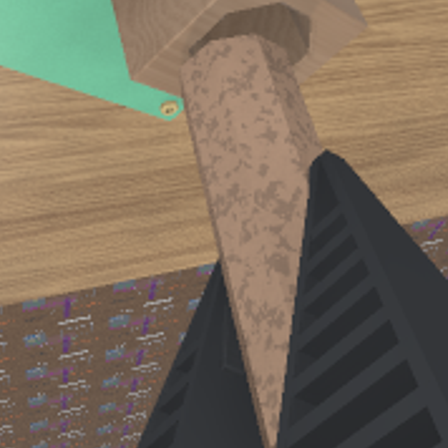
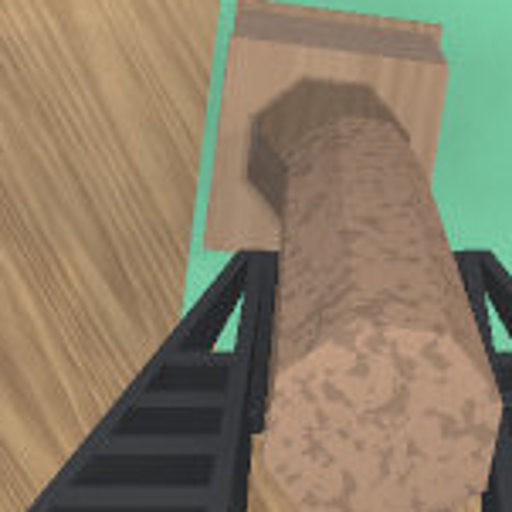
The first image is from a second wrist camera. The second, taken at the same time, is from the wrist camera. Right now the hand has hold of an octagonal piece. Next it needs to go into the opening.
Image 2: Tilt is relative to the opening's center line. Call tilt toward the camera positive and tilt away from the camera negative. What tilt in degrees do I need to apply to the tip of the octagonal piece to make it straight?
-2°
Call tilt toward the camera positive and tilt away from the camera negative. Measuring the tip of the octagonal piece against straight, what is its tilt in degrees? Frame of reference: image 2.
+2°
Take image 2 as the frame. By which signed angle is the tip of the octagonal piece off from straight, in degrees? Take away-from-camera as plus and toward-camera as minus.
-2°
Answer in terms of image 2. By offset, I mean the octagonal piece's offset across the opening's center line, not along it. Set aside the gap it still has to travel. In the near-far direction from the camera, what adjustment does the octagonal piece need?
Move it nearer the camera.
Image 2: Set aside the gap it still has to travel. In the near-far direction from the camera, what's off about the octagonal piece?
It's too far from the camera.
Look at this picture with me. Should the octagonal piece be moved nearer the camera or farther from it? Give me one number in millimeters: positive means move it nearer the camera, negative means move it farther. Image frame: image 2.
+3.3 mm
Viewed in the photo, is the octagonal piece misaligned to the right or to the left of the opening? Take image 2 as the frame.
Right
